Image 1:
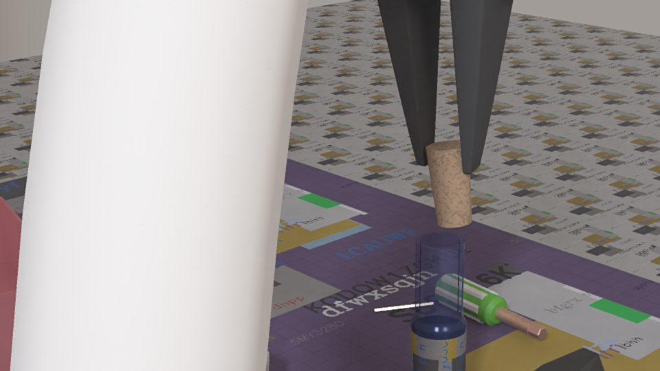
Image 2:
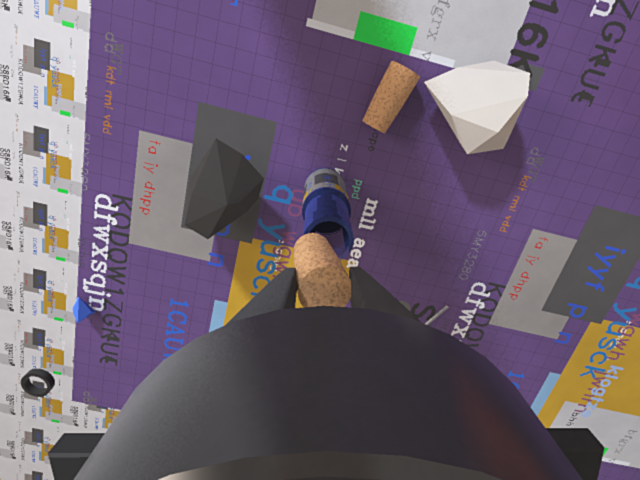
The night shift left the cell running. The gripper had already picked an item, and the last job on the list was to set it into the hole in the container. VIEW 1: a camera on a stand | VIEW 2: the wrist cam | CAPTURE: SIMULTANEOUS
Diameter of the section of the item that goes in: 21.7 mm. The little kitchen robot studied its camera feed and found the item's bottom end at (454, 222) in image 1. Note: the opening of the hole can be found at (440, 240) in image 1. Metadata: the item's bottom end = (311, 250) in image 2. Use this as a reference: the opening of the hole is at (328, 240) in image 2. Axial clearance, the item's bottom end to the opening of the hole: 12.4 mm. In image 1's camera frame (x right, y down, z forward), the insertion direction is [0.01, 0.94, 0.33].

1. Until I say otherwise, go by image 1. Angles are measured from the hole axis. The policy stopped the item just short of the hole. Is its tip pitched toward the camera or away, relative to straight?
Its tip is pitched toward the camera.
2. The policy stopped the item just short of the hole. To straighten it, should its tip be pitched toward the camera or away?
Its tip should be pitched away from the camera.
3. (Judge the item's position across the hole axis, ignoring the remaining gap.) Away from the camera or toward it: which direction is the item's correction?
Away from the camera.
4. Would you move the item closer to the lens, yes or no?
No
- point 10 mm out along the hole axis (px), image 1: (440, 223)
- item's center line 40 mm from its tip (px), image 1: (447, 153)
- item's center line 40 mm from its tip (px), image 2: (323, 286)
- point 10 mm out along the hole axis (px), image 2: (328, 247)
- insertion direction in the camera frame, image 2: [-0.01, -0.37, 0.93]
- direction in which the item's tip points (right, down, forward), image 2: [-0.14, -0.36, 0.92]
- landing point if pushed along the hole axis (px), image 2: (312, 241)
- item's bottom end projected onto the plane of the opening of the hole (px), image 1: (454, 243)
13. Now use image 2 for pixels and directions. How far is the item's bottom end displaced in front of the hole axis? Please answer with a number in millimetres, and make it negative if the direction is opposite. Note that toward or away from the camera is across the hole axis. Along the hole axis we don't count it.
-0.3
